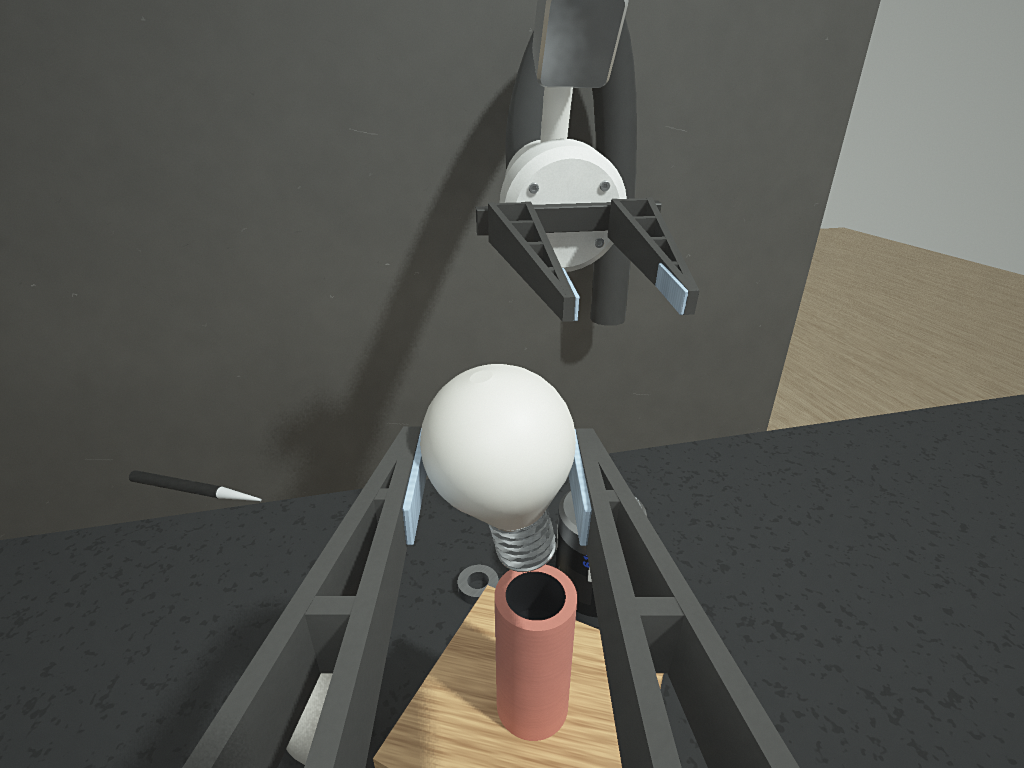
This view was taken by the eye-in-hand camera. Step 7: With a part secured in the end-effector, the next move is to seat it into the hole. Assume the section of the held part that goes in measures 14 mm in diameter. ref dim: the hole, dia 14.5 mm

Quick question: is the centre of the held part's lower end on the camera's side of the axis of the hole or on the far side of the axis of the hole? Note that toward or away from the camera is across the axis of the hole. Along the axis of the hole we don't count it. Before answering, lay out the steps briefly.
Bottom at (527, 549), hole at (535, 594)
Gap along the axis ≈ 13.3 mm
Pushed straight in, it lands at (526, 589)
Its miss has a component of 4.9 px away from the camera
Scale that way ≈ 3.36 px/mm
Offset = 4.9 / 3.36 = 1.5 mm
=> Far side
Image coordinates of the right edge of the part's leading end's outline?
(555, 546)
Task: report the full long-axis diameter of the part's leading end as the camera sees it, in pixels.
58 px
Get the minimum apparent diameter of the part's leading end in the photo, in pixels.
45 px
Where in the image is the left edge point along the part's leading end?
(498, 551)
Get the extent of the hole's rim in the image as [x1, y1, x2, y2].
[505, 571, 565, 620]
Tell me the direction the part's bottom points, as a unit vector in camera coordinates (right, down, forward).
[0.20, 0.84, 0.51]
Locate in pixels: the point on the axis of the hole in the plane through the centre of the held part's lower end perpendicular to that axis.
(536, 554)
